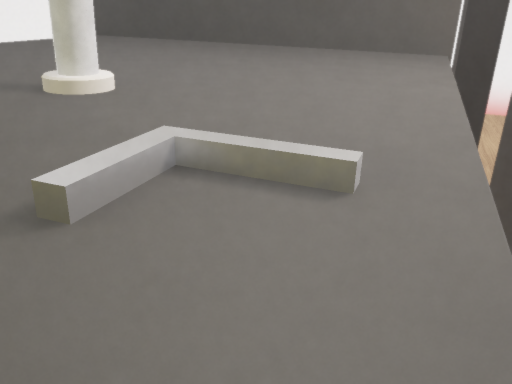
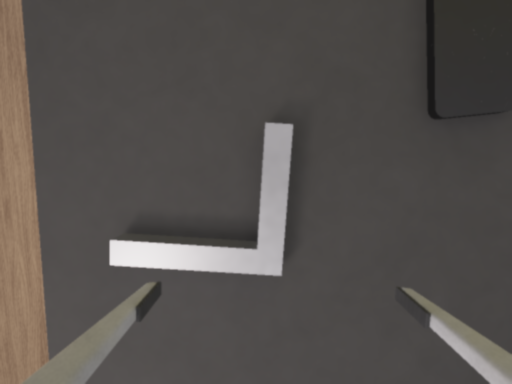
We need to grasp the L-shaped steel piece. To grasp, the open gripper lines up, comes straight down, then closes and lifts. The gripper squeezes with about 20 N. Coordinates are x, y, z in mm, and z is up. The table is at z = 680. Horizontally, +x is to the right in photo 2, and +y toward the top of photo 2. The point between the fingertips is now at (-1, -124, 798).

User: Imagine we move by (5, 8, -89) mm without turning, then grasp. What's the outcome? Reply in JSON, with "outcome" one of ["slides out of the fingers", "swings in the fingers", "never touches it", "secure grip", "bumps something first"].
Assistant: {"outcome": "never touches it"}

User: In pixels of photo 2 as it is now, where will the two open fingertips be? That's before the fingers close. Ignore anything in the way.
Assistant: (212, 221) and (337, 224)

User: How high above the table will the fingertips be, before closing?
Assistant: 29 mm
